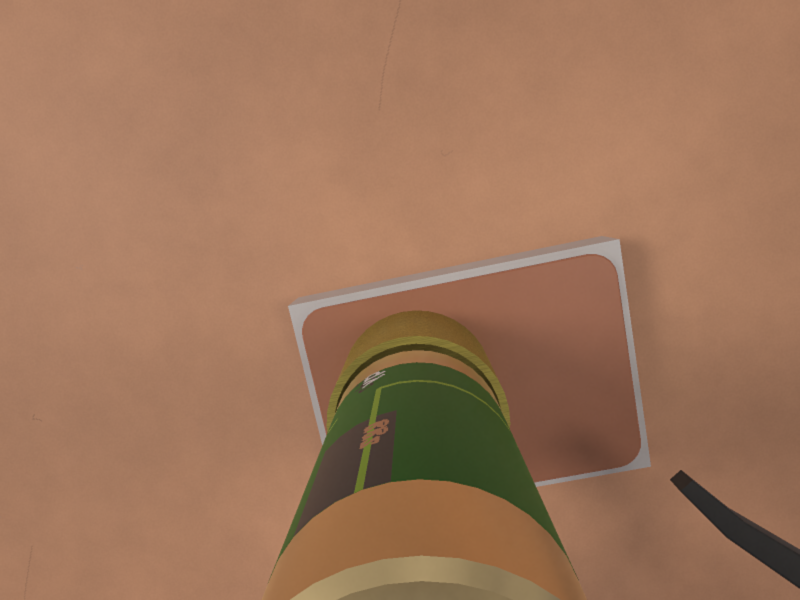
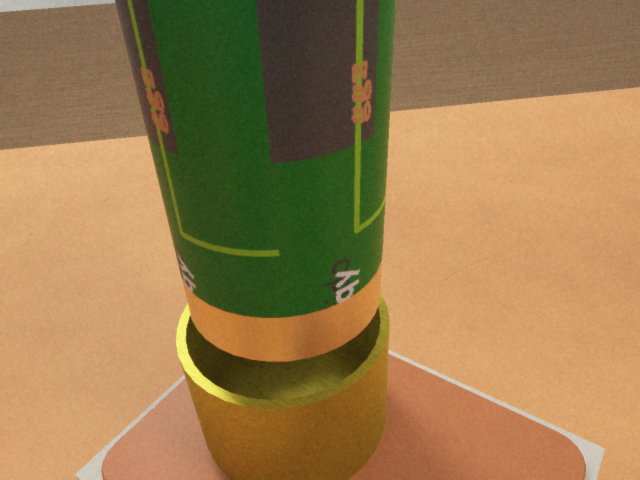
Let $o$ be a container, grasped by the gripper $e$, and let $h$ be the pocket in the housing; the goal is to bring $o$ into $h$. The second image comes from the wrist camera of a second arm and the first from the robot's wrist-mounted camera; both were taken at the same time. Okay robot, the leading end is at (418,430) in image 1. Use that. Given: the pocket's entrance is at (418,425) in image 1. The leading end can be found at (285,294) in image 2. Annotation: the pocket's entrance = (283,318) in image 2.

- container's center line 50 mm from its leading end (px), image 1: (420,512)
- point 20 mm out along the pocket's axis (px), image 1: (418,451)
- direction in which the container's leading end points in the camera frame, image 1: [0.02, -0.15, 0.99]
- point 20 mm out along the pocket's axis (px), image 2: (276,265)
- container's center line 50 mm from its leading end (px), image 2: (270,129)
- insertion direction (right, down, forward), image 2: [0.05, 0.81, 0.59]
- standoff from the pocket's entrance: 8 mm
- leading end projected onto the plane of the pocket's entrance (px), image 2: (288,315)
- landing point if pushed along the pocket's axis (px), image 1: (418,420)
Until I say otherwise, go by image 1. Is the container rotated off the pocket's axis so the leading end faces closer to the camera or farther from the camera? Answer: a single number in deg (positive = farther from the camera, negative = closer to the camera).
+2
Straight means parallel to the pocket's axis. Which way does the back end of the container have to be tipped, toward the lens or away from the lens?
Away from the lens
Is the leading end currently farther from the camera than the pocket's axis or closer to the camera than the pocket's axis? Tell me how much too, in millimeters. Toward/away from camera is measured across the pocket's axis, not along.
closer, 2 mm
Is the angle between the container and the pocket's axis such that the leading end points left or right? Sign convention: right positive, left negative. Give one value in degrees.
0
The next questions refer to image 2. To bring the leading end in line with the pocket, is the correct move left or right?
left
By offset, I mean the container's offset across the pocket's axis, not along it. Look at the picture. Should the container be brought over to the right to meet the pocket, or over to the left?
left
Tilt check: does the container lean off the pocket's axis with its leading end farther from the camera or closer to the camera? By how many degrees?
closer, 1°
